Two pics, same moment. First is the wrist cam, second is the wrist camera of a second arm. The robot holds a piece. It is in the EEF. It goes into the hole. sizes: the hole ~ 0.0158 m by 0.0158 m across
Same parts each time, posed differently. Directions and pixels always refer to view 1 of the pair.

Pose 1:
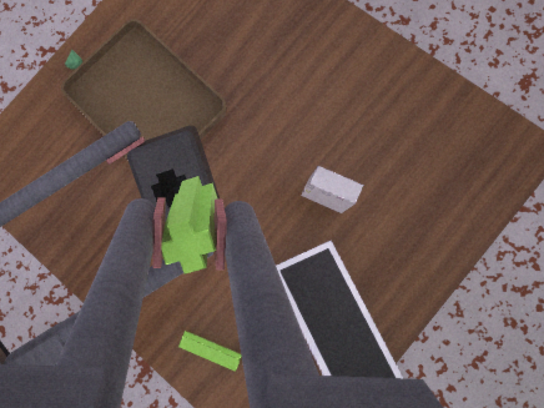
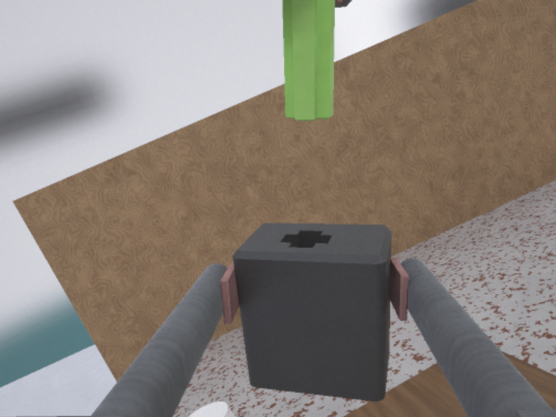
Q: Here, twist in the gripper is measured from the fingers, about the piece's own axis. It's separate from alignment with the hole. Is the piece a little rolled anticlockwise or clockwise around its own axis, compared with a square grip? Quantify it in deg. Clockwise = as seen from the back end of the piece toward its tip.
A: anticlockwise, 20°
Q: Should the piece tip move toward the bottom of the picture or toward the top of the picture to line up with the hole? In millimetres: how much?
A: down, 3.9 mm

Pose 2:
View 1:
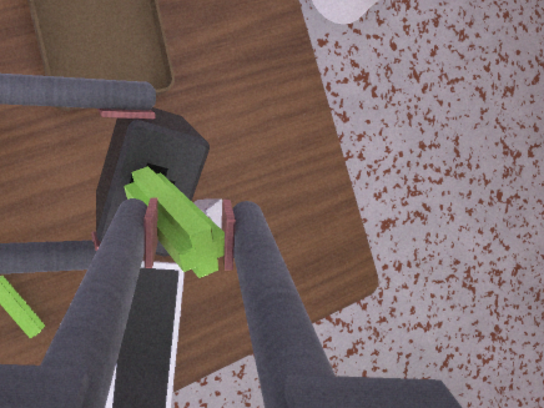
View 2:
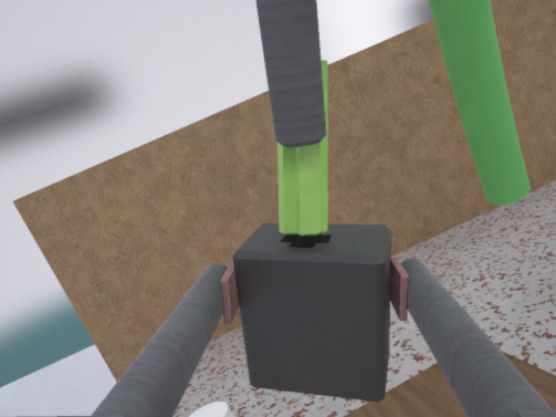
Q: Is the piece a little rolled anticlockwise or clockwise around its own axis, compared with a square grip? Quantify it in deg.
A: anticlockwise, 13°
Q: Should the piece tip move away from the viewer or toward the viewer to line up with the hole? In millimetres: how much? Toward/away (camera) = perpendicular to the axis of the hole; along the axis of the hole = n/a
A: away, 1.8 mm
